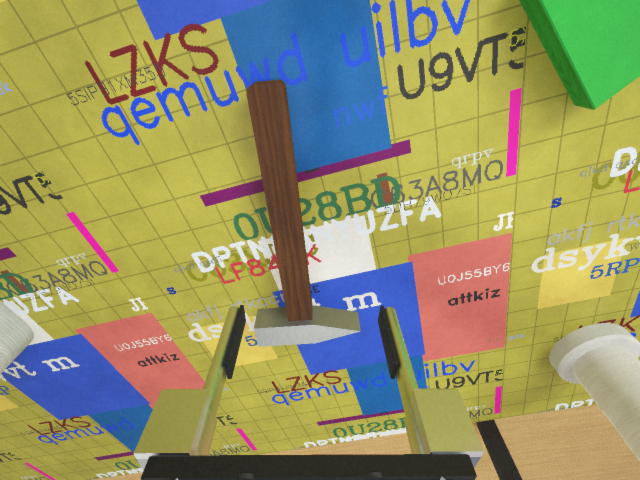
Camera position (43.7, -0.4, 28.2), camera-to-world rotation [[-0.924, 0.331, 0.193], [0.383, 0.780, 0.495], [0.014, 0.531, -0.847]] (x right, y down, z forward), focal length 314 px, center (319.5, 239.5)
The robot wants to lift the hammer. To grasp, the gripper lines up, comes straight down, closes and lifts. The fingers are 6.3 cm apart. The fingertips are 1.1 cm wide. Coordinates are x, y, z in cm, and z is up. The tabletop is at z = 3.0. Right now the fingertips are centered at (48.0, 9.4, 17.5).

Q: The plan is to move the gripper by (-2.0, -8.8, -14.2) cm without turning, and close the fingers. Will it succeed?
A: No.

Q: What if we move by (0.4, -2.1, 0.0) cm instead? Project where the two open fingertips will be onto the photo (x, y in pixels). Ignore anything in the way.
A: (212, 283) and (356, 284)

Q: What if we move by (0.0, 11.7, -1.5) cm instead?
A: (333, 408) and (423, 408)

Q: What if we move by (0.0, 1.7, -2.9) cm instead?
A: (269, 296) and (378, 296)

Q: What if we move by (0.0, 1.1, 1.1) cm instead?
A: (253, 346) and (390, 346)

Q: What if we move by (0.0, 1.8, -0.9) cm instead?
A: (266, 323) and (386, 324)

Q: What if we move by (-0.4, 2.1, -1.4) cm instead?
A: (277, 318) and (393, 318)

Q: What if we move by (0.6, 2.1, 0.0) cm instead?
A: (254, 343) and (378, 344)
